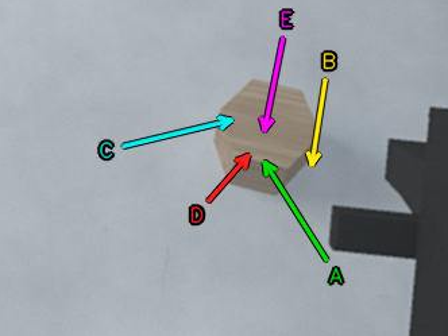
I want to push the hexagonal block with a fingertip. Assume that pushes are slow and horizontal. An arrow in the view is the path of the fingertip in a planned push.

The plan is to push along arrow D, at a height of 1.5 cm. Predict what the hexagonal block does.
It slides along with almost no turn.
